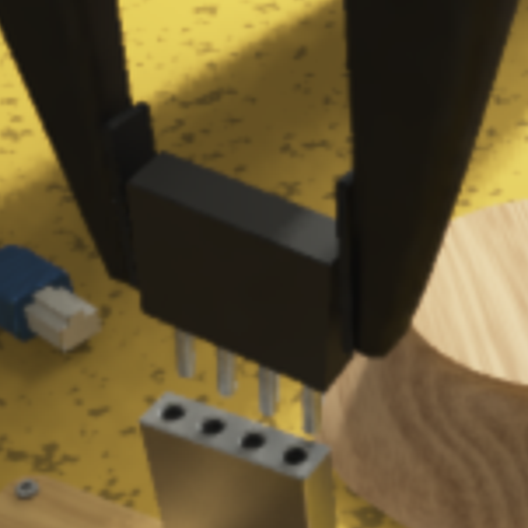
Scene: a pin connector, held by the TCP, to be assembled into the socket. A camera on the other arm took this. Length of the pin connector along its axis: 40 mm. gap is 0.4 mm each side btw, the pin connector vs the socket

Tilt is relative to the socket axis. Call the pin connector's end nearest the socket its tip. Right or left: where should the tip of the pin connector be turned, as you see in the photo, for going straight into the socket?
right
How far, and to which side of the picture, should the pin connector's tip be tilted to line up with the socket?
5° to the right
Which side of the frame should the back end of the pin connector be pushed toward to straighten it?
Left
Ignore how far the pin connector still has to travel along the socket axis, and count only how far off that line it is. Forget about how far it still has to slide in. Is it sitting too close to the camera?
No
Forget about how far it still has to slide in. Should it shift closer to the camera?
Yes
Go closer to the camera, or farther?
Closer.
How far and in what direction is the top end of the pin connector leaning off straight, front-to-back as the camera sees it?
8° toward the camera
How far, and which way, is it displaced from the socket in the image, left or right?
3.4 mm right
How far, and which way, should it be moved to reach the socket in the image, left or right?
3.4 mm left
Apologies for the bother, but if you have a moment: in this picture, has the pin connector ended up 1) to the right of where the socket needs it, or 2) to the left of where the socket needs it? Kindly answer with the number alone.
1
